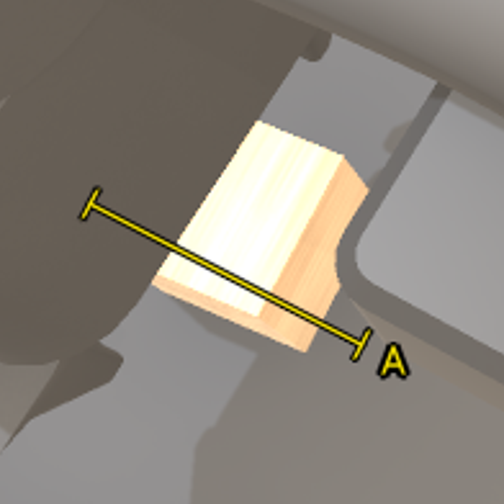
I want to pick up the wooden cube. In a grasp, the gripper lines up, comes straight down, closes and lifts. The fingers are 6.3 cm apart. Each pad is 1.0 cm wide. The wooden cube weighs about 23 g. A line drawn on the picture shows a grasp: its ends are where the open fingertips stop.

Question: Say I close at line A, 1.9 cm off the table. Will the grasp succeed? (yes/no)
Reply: yes
